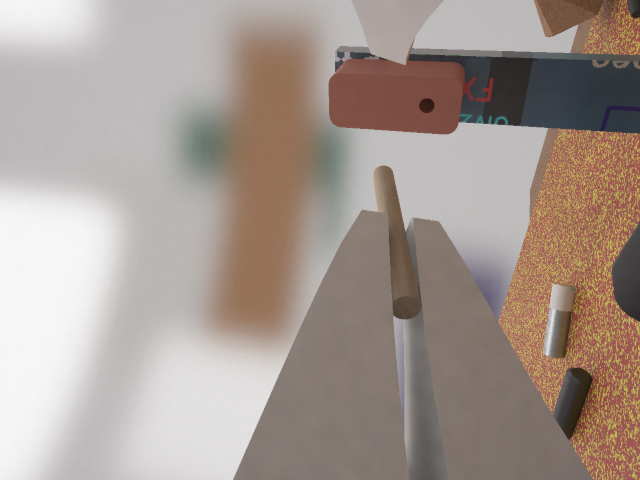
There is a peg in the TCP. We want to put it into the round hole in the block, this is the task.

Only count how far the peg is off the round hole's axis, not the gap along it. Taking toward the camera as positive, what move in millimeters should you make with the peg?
-2.0 mm
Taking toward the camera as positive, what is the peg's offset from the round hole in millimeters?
2.0 mm
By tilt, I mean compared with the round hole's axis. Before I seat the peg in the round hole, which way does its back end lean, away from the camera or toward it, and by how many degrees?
Toward the camera, by 4 degrees.
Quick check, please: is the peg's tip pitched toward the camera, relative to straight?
No
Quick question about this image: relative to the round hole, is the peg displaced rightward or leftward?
It's displaced leftward.
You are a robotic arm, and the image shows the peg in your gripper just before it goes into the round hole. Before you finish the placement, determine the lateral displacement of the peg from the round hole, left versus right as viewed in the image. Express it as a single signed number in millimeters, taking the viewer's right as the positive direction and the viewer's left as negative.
-6.2 mm
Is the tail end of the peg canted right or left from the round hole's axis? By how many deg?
13° right
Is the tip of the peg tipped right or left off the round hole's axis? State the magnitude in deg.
13° left
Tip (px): [383, 174]
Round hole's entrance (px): [426, 105]
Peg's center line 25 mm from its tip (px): [390, 220]
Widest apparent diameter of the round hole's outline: 16 px
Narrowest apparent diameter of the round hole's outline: 15 px
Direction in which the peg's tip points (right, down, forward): [0.03, -0.55, 0.83]
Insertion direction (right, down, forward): [0.27, -0.55, 0.79]
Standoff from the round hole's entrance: 69.3 mm
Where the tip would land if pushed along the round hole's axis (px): [413, 96]
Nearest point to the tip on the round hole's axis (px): [401, 187]
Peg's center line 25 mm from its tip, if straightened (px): [365, 220]
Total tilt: 14°
